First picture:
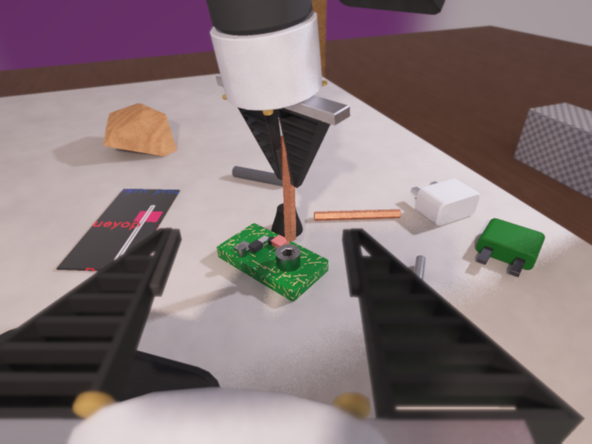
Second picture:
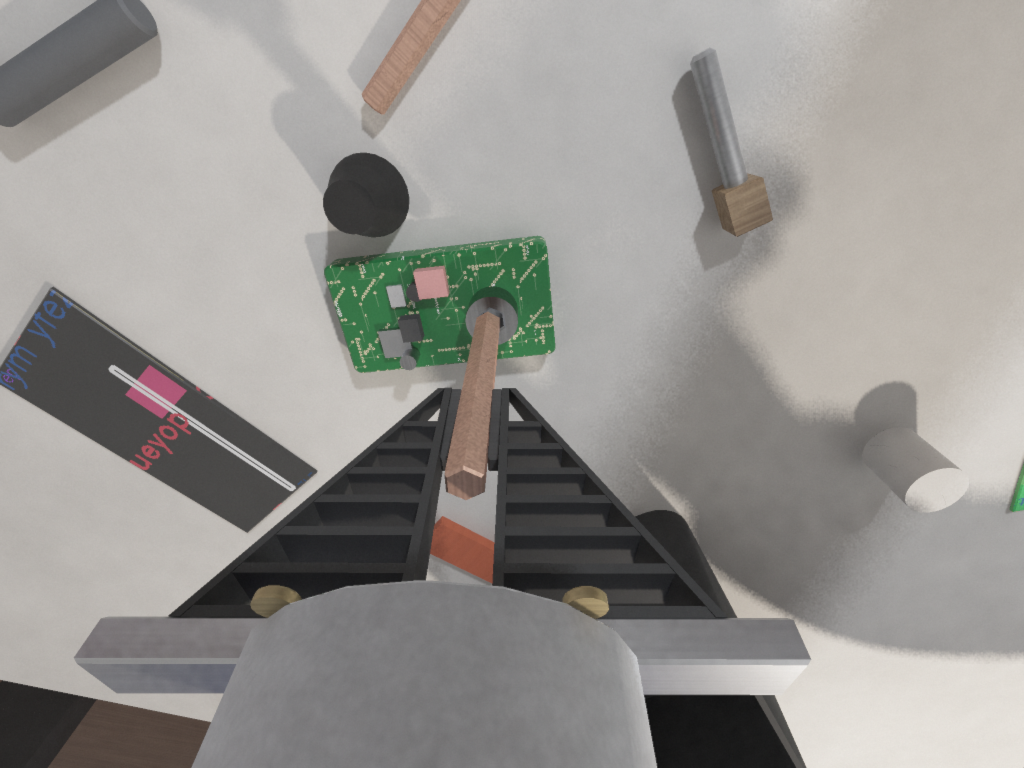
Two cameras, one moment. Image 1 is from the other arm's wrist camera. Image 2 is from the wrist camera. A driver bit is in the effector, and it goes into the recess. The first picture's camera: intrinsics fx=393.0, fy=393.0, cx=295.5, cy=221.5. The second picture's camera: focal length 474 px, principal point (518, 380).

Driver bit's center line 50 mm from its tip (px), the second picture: (475, 408)
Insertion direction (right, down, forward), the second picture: [0.00, -0.49, 0.87]
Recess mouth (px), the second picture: (491, 321)
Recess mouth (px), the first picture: (287, 252)
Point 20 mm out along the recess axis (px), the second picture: (488, 347)
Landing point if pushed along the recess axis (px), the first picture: (290, 249)
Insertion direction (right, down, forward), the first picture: [0.02, 0.82, 0.57]
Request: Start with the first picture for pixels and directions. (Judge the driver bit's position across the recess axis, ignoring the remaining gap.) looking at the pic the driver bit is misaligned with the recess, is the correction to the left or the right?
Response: to the left
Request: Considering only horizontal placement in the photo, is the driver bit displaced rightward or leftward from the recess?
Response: It's displaced rightward.
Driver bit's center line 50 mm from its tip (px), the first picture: (288, 174)
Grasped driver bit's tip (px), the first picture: (290, 238)
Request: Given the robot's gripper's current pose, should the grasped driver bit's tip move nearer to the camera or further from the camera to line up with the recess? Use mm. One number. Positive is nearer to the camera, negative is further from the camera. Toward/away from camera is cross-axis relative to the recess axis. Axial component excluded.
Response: 2.7
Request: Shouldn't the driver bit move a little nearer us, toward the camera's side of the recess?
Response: Yes
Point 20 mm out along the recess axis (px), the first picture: (287, 228)
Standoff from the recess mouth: 9.4 mm
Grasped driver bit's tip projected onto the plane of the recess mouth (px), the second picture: (489, 312)
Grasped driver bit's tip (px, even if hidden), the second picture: (488, 323)
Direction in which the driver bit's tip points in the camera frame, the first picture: [0.02, 0.82, 0.57]
